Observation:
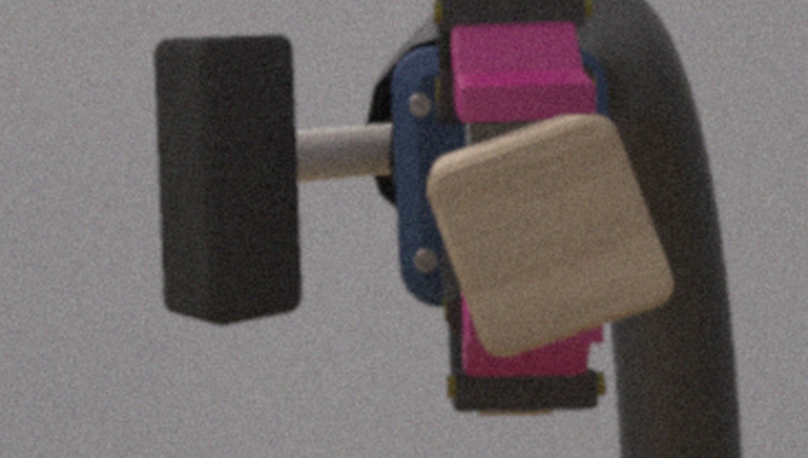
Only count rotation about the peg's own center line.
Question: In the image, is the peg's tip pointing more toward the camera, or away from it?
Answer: Toward
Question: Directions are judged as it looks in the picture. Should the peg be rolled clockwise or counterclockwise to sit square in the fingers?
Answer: Clockwise
